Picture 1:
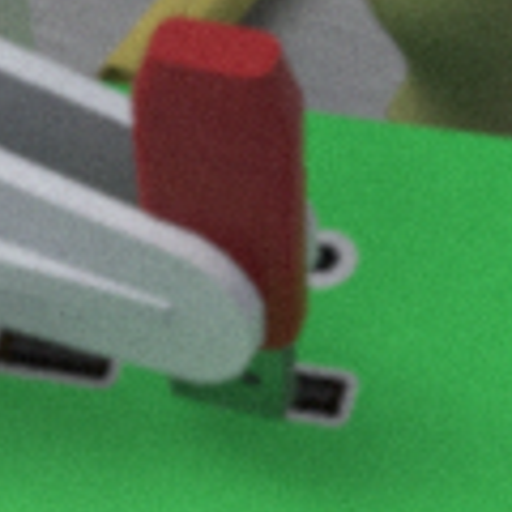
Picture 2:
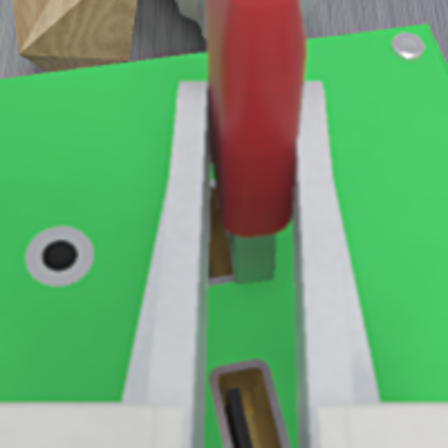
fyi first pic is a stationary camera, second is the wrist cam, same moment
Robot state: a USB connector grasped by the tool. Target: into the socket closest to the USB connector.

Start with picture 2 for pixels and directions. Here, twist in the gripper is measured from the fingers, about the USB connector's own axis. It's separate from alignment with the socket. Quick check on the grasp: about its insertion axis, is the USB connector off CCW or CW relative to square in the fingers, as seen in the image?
CCW
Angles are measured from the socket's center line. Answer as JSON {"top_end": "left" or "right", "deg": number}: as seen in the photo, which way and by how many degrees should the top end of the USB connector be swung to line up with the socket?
{"top_end": "right", "deg": 4}
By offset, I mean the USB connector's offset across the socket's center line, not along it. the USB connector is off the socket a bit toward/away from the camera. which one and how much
toward, 2.4 mm
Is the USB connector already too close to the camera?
Yes
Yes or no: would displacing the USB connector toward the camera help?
No
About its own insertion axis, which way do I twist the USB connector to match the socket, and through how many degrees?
Counterclockwise, through 5 degrees.
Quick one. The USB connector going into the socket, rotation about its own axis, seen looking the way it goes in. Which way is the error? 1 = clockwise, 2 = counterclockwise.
1
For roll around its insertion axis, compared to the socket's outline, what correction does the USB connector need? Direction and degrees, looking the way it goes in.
Counterclockwise 5°
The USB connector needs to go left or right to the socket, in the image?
Left
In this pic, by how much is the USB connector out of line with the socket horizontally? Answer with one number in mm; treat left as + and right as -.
-5.1 mm
